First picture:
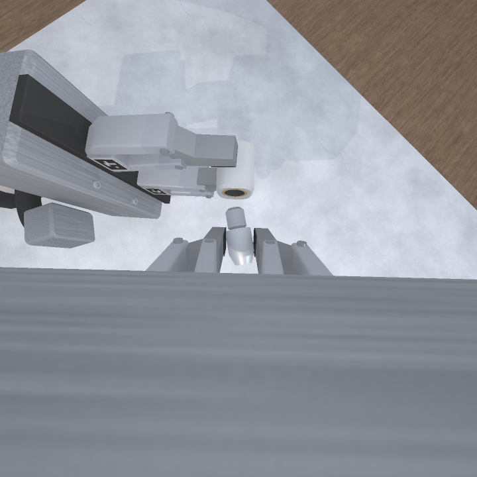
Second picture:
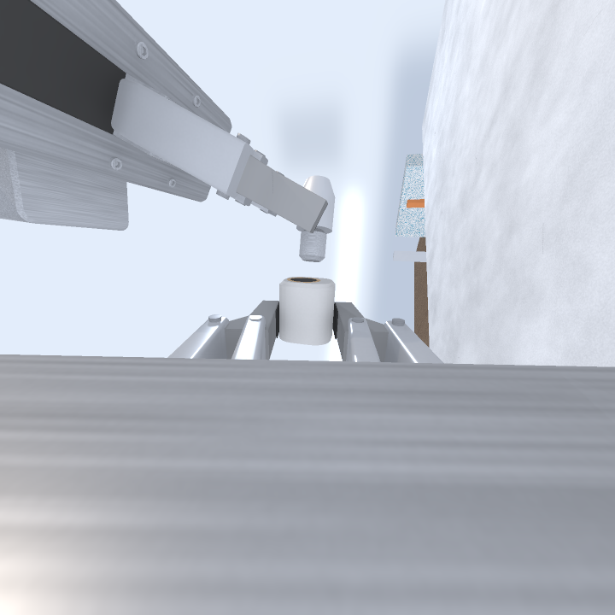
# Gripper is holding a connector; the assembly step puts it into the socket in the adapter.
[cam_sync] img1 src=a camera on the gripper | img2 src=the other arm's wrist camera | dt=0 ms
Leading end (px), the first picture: [234, 208]
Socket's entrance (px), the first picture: [234, 193]
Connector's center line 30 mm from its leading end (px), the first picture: [242, 254]
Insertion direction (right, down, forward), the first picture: [0.02, -1.00, 0.09]
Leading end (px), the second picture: [311, 260]
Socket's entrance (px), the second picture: [303, 279]
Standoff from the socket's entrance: 9.1 mm
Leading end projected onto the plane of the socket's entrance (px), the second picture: [310, 280]
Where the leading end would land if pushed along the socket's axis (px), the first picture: [234, 194]
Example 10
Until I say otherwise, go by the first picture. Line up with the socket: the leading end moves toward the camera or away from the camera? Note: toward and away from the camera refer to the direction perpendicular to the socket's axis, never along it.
Toward
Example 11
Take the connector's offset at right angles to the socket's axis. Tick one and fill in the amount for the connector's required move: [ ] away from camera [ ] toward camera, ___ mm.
Toward camera, 3.4 mm
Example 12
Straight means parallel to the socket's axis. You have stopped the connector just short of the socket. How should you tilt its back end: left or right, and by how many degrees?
Left, 11°
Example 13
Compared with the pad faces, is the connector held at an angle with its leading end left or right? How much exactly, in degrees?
Left, 11°
